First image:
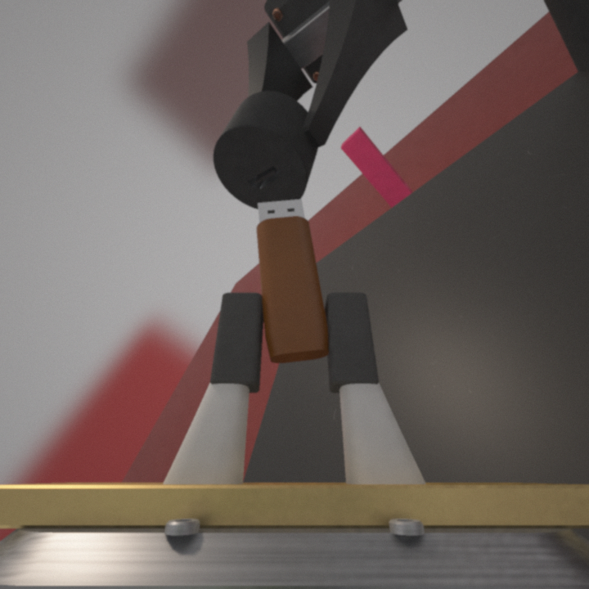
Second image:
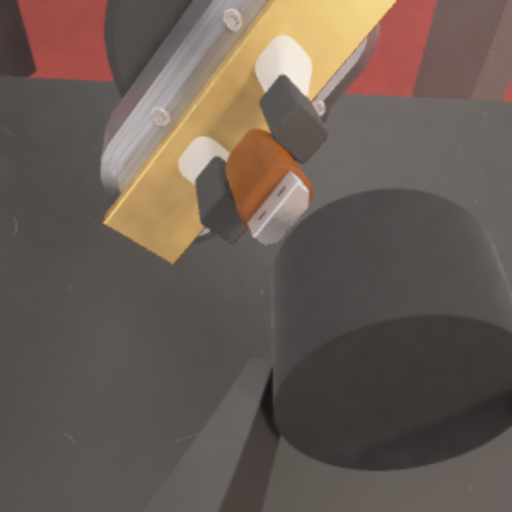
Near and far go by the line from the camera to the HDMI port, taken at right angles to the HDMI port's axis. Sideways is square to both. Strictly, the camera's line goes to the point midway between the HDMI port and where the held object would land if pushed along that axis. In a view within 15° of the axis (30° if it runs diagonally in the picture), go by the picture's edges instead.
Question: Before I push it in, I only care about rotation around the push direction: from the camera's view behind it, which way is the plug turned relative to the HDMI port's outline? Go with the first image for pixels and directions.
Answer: Clockwise

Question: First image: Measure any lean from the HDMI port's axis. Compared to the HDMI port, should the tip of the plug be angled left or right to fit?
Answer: Right.

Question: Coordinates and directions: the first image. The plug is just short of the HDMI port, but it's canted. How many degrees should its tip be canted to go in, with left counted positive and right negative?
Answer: -21°

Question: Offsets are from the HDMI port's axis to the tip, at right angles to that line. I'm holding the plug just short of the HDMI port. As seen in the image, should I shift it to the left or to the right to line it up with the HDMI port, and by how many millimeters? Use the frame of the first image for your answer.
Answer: To the left, 9 mm

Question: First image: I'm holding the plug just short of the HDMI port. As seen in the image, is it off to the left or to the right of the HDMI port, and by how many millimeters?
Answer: To the right, 9 mm

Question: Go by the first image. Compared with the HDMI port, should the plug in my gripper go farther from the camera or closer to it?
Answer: It should go farther from the camera.
